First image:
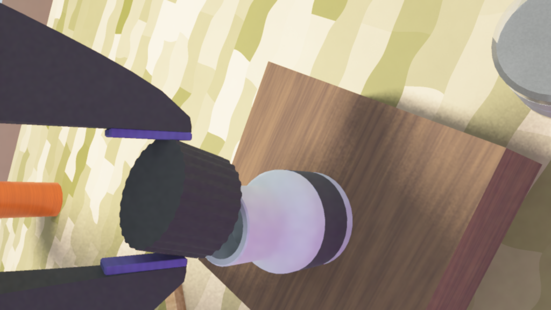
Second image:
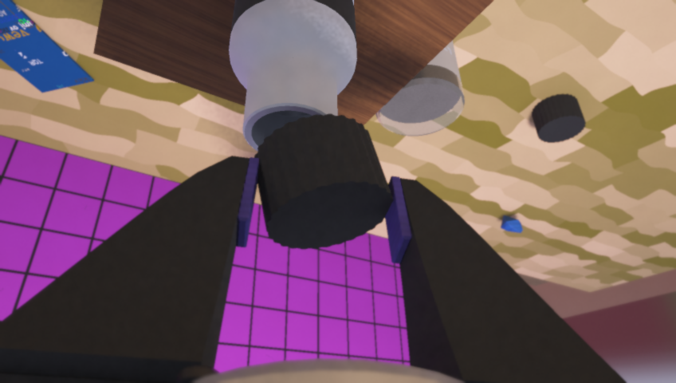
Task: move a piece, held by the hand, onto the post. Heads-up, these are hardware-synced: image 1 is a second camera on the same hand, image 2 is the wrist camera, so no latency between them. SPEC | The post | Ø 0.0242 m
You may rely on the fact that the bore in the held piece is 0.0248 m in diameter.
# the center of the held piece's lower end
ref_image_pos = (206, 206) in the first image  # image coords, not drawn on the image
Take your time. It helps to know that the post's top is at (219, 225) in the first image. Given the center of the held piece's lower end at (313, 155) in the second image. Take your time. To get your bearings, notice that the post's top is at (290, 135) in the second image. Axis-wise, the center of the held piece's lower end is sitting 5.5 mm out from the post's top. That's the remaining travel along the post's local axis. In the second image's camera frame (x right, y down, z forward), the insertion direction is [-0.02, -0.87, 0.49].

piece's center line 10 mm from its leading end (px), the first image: (177, 198)
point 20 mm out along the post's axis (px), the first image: (162, 229)
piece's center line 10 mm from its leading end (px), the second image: (322, 188)
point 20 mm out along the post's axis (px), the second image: (288, 205)
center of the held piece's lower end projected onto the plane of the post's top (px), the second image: (313, 137)
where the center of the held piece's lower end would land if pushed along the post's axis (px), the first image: (220, 205)
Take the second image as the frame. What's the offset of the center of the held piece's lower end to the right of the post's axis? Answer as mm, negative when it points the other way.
5.9
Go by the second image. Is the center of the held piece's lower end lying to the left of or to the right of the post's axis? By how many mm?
right, 5.9 mm
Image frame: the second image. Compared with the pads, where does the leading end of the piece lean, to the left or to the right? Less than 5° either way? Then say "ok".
left
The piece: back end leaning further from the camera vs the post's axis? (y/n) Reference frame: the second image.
no
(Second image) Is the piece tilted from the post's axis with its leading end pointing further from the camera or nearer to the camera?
further
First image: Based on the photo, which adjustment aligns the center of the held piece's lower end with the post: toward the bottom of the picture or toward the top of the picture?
down
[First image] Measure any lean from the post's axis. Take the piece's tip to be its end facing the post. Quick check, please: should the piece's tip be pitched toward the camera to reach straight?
No
